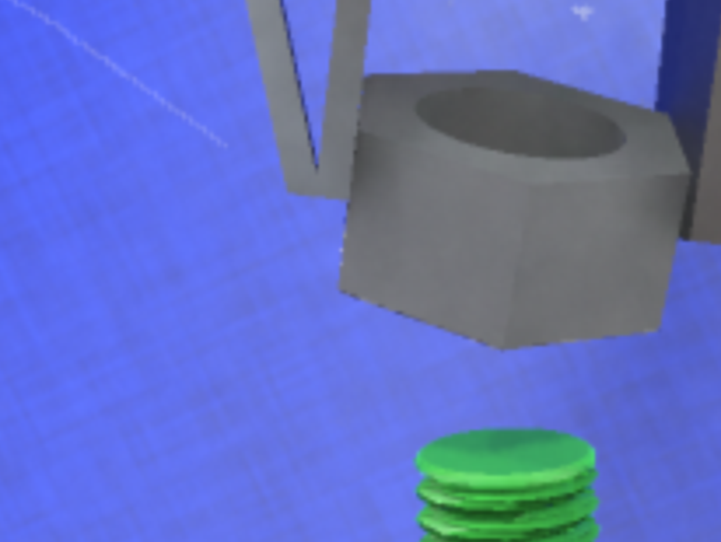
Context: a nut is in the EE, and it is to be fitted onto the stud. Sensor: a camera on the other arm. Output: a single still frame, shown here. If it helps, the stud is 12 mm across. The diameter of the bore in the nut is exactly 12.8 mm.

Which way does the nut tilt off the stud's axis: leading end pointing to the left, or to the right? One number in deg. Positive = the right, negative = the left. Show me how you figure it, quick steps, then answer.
Leading end at [495, 278]
10 mm back along its center line: [520, 125]
If it were straight, that would be at [490, 116]
The difference has a component of 29.2 px to the right
At about 16.63 px/mm, that's 29.2 / 16.63 = 1.8 mm
Its tail end leans asin(1.8 / 10) = 10° that way, so its leading end points to the left
=> -10
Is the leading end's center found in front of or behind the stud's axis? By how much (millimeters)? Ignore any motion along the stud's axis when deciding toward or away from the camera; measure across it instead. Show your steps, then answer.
Leading end at [495, 278], stud at [505, 450]
Gap along the axis ≈ 11.6 mm
Pushed straight on, it lands at [501, 458]
Its miss has a component of 8.3 px toward the viewer
Scale that way ≈ 4.41 px/mm
Offset = 8.3 / 4.41 = 1.9 mm
=> in front, 1.9 mm
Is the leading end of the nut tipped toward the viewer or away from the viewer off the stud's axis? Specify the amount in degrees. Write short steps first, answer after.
If it were straight, the nut would be seen about 79° from end-on
It's seen about 68° from end-on
Its tail end leans 79 - 68 = 11° toward the viewer, so its leading end points away from the viewer
=> away, 11 degrees
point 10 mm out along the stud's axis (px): [500, 297]
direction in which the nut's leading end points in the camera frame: [-0.14, 0.91, 0.39]
